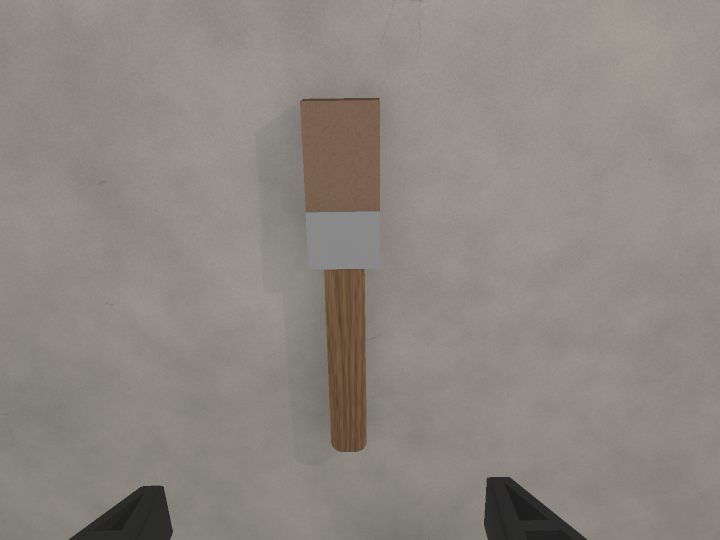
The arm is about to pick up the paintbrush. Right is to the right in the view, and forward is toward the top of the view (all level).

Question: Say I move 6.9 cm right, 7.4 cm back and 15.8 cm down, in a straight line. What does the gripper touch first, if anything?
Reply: The table

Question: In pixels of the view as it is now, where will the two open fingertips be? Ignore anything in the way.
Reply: (416, 385) and (542, 381)

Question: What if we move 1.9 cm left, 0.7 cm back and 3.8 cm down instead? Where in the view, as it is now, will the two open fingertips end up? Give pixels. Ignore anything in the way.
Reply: (147, 421) and (383, 414)
